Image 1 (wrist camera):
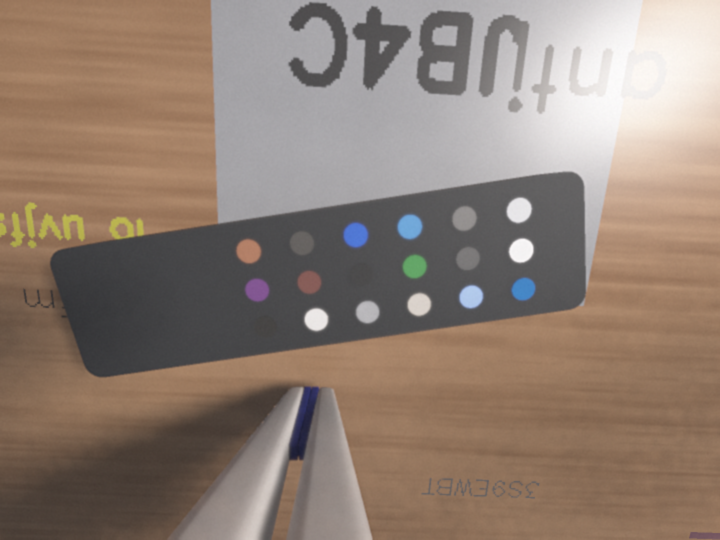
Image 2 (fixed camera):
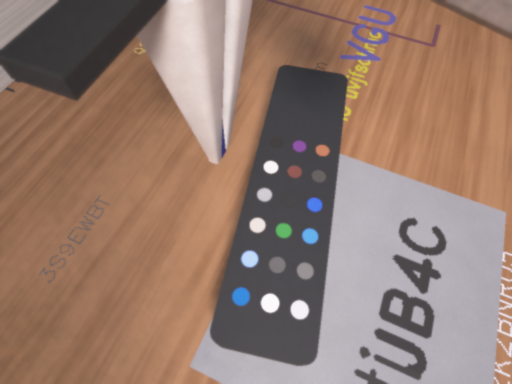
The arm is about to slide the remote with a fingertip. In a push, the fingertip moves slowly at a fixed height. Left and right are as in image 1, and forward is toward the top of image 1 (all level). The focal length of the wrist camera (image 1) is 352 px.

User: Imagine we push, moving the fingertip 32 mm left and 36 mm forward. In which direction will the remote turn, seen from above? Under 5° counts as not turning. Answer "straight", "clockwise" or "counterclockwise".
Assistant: clockwise

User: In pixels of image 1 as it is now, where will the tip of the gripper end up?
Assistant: [209, 294]
